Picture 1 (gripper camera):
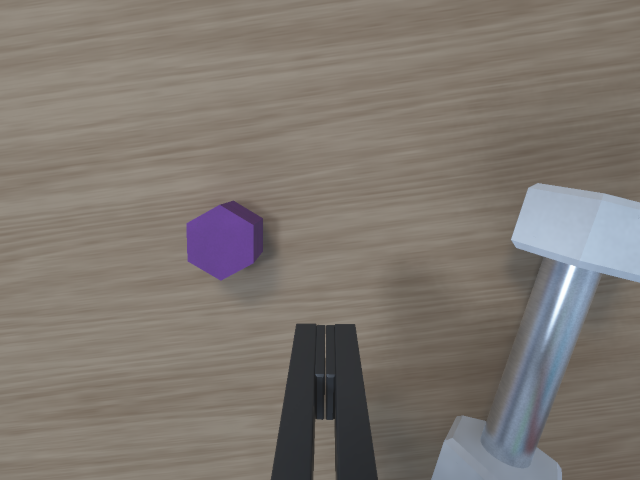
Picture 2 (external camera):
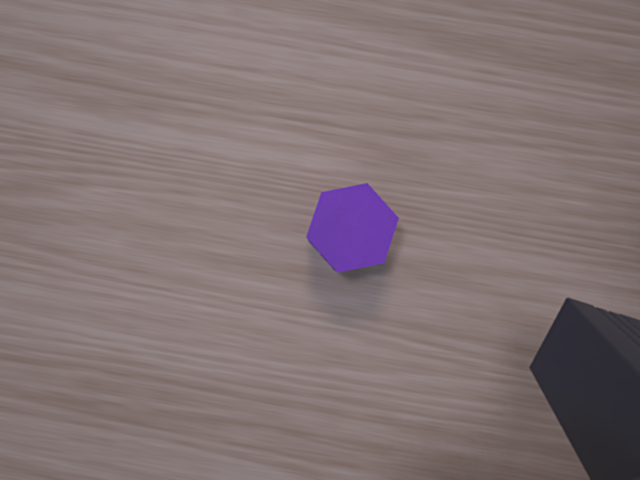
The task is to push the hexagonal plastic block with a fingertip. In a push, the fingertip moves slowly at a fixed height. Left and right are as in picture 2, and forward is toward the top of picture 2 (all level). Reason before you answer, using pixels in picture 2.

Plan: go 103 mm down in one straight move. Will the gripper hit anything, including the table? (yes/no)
Path of the gripper's tip: (585, 346) to (442, 302)
Height above the table: 100 mm to -2 mm
After 98 mm, a finger hits the table at (444, 322).
Answer: yes
